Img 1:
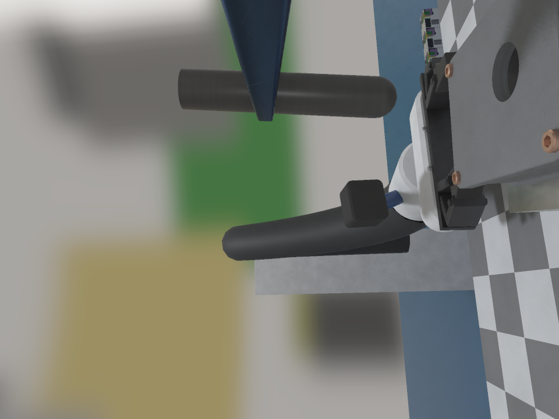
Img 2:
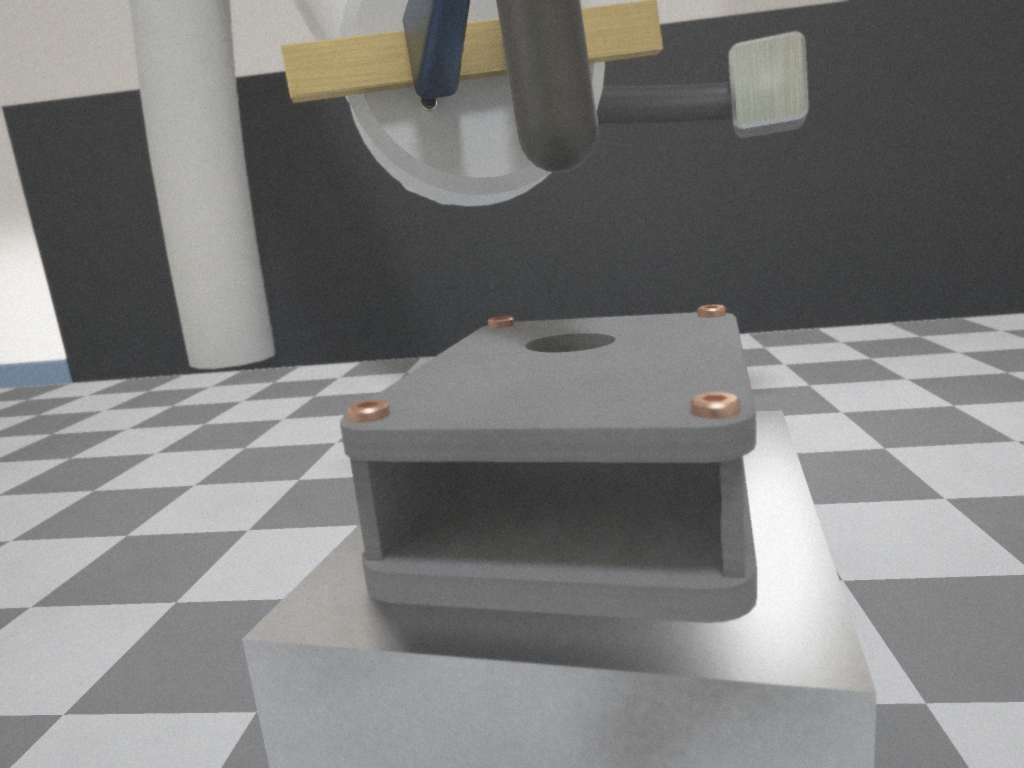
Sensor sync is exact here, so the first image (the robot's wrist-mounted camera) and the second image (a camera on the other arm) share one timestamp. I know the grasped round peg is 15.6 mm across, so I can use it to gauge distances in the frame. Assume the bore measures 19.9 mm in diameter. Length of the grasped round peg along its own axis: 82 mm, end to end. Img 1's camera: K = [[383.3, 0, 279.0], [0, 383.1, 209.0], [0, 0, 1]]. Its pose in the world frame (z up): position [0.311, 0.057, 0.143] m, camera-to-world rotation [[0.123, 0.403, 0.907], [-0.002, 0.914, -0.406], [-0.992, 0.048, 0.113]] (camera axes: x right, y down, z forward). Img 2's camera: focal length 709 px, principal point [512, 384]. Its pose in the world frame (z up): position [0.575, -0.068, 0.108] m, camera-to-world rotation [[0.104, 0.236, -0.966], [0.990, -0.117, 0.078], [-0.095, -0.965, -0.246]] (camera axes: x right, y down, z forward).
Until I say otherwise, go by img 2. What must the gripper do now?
Tilt the grasped round peg's tail end 5 deg right and 6 deg toward the camera, pivoting on its tip. Shift the grasped round peg 9.3 mm away from the camera. Then push it straight in.
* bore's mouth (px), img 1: [504, 72]
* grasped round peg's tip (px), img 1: [395, 98]
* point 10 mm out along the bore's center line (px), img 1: [474, 75]
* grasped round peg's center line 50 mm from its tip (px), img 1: [266, 92]
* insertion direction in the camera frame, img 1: [0.99, -0.05, -0.11]
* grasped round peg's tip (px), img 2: [564, 171]
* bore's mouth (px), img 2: [569, 342]
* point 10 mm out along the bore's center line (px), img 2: [566, 297]
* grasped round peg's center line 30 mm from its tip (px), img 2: [539, 9]
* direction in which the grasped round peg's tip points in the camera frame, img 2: [0.17, 0.98, 0.14]
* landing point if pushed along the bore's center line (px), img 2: [577, 350]
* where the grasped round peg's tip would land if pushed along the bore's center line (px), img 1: [494, 90]
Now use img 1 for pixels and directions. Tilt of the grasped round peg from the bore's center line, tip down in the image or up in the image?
down
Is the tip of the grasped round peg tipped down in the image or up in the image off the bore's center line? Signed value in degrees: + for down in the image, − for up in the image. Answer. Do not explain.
7
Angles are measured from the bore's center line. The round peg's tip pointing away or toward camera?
away
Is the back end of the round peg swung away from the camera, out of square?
No
